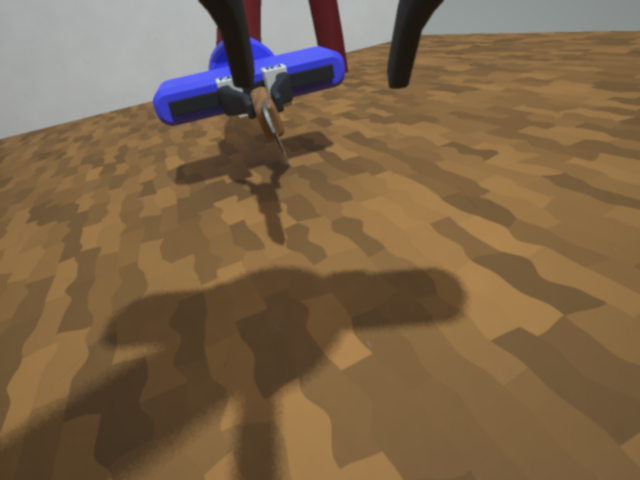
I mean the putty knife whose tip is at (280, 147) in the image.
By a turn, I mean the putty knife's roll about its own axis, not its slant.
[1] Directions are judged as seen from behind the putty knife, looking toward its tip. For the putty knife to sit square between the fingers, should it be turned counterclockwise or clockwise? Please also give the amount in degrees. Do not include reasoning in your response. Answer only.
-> counterclockwise, 10.3°
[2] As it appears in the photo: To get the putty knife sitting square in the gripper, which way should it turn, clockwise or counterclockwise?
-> clockwise
